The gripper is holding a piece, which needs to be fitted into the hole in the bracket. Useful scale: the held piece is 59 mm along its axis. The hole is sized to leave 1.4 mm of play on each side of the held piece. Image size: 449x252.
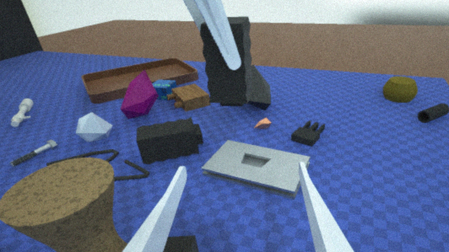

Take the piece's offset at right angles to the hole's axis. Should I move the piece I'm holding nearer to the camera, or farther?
I should move it farther.
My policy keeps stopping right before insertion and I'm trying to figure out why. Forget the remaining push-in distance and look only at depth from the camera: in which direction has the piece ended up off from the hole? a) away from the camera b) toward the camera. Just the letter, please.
b
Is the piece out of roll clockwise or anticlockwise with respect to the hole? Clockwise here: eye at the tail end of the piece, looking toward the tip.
Anticlockwise
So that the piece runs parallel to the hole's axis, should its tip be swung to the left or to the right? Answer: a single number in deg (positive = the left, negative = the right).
0
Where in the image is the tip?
(232, 102)
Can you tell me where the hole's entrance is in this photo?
(254, 160)
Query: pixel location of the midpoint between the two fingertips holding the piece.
(227, 61)
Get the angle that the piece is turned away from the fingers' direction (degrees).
18
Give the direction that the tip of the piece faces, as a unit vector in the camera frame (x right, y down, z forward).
[0.04, 0.84, 0.54]
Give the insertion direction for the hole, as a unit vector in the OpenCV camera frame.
[0.04, 0.85, 0.53]
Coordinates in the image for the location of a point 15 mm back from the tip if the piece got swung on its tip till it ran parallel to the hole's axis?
(231, 84)
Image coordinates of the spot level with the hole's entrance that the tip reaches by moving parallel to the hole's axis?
(238, 164)
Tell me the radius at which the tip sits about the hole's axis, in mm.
16
